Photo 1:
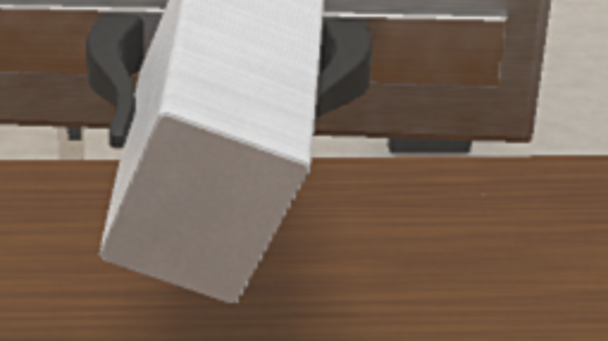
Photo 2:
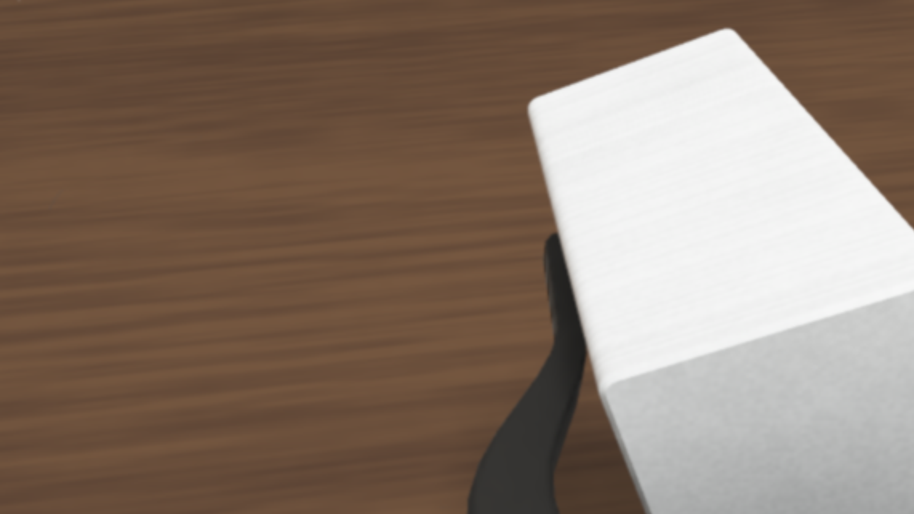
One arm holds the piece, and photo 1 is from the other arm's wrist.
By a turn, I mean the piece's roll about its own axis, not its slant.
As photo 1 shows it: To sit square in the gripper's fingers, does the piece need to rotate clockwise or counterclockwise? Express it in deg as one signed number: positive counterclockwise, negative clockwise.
22
